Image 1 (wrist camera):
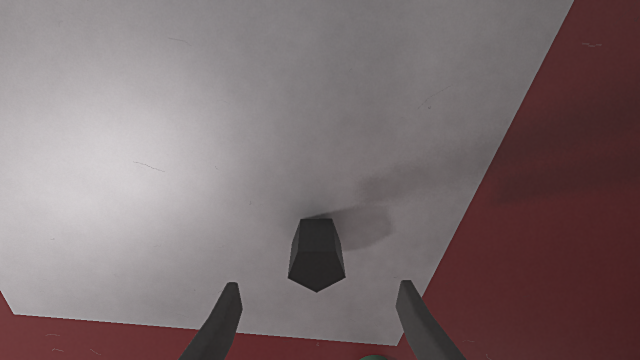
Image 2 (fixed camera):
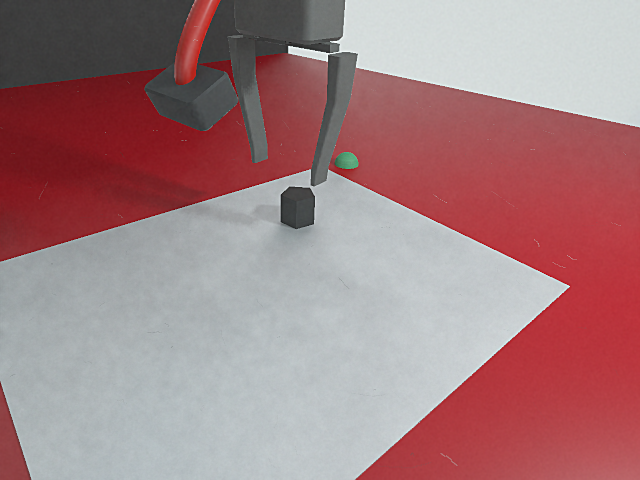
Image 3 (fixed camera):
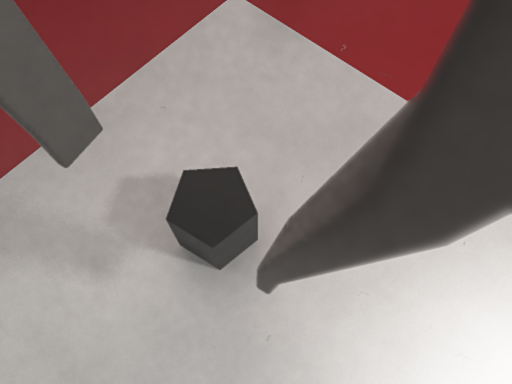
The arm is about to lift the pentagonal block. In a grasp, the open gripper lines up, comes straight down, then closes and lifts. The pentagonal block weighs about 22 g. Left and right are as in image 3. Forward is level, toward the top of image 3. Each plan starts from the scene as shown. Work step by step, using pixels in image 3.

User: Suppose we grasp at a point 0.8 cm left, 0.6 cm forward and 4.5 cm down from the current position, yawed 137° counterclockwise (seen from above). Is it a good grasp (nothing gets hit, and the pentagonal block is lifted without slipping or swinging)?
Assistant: Open fingertips: [160, 158] and [191, 316]
Their height above the table: 1.4 cm
Way in: clear.
The fingers overlap it by 1.7 cm from their tips.
They only catch its edge, so the first finger pushes it aside.
Answer: No

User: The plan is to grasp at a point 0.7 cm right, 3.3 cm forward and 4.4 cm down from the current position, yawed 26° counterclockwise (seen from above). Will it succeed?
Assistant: Open fingertips: [133, 165] and [294, 179]
Their height above the table: 1.6 cm
Way in: clear.
The fingers overlap it by 1.6 cm from their tips.
They meet a corner or a slope.
That's too steep for friction to hold.
Answer: No.

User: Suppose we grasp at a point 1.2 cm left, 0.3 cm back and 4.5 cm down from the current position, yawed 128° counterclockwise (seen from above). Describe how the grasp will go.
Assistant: Open fingertips: [161, 175] and [165, 346]
Their height above the table: 1.4 cm
Way in: clear.
The fingers overlap it by 1.7 cm from their tips.
They only catch its edge, so the first finger pushes it aside.
Answer: A finger catches its edge, and pushes it aside.
